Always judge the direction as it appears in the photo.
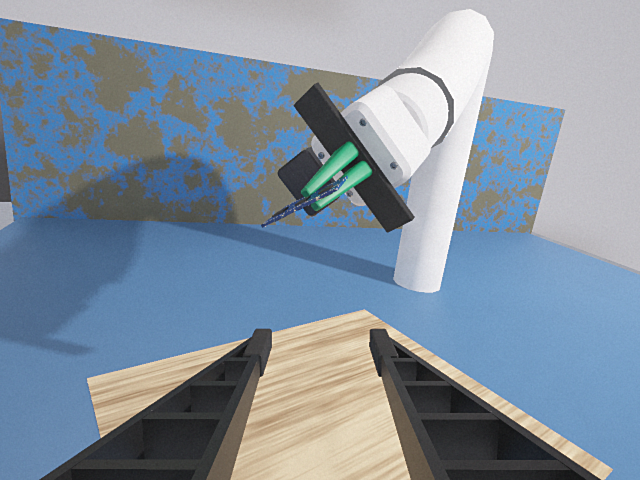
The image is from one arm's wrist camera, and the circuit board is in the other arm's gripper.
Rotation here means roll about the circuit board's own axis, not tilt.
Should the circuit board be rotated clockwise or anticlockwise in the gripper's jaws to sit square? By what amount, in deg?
10° anticlockwise
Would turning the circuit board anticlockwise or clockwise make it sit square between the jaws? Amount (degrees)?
10° anticlockwise
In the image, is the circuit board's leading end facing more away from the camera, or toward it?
Toward
